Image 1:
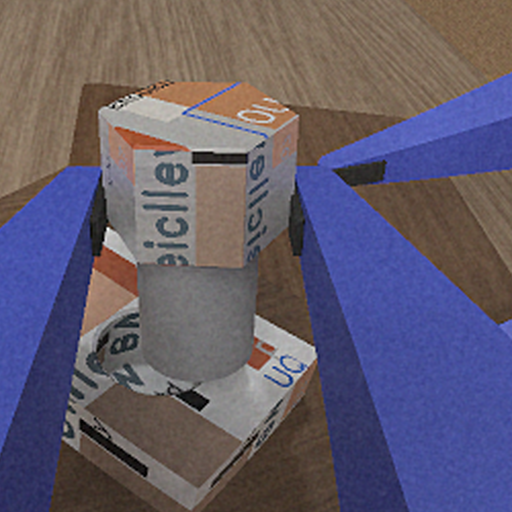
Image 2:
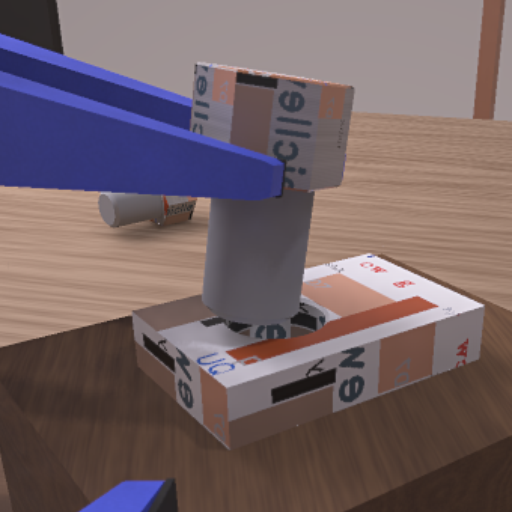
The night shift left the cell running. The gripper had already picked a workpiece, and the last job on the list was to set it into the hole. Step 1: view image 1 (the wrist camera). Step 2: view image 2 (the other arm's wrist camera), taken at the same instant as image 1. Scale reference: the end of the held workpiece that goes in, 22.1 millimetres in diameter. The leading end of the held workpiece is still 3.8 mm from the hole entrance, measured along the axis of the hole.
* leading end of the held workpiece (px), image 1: (196, 351)
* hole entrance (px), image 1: (154, 348)
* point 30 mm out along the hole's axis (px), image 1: (176, 235)
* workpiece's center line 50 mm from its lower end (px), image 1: (197, 121)
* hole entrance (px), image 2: (275, 315)
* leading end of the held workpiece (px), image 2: (249, 312)
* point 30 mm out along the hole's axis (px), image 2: (273, 191)
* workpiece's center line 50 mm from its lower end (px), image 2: (275, 83)
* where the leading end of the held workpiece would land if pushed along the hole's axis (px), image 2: (250, 327)
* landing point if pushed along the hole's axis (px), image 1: (193, 364)
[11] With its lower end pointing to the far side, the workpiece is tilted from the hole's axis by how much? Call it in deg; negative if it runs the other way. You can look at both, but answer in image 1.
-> -4
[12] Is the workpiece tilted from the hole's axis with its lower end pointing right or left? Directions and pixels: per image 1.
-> right
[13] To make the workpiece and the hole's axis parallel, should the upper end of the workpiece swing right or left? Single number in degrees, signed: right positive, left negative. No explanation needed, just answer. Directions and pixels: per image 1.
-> 10
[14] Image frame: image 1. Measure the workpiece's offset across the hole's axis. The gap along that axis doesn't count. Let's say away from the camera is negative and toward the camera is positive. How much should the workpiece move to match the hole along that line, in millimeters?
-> -2 mm
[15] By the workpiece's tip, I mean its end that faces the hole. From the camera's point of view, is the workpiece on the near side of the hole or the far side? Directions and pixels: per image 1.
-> The near side.
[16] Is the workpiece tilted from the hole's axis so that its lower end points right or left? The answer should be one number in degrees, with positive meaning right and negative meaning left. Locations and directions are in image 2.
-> -8
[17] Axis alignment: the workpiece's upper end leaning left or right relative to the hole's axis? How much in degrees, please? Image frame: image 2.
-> right, 8 deg
